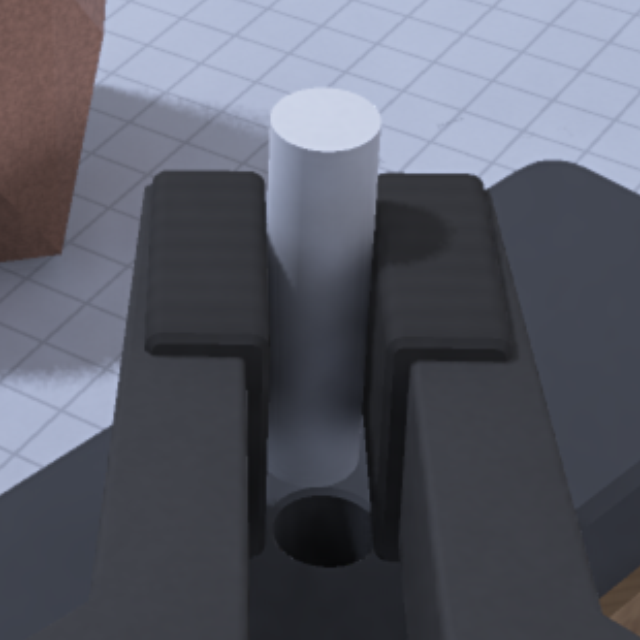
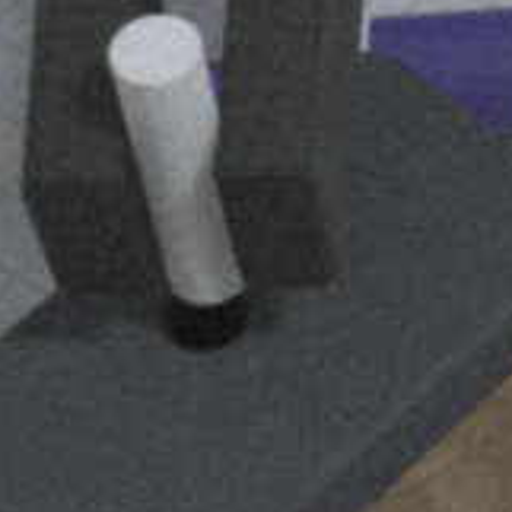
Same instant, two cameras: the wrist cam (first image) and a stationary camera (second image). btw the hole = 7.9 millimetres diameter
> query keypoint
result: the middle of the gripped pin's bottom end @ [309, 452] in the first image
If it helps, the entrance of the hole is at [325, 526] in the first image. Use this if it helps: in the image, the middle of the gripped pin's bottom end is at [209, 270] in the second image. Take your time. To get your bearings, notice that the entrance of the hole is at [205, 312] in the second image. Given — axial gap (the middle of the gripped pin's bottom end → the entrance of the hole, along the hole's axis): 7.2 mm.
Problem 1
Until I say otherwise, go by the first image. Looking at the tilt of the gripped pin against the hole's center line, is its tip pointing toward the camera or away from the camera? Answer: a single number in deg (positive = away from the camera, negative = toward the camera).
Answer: +2

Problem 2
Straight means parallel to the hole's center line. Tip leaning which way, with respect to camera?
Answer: Away from the camera.

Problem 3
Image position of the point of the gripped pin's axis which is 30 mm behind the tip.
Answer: [325, 123]

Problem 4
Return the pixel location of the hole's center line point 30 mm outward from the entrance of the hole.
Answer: [341, 203]

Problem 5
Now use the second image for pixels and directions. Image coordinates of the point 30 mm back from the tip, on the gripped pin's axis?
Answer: [156, 52]

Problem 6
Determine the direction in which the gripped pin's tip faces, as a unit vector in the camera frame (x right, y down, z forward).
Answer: [0.05, 0.65, 0.76]

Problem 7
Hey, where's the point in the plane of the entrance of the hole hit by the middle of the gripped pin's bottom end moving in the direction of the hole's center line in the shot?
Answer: [221, 313]

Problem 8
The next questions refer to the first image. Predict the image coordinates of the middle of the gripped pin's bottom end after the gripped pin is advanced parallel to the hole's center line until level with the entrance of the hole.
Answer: [305, 524]
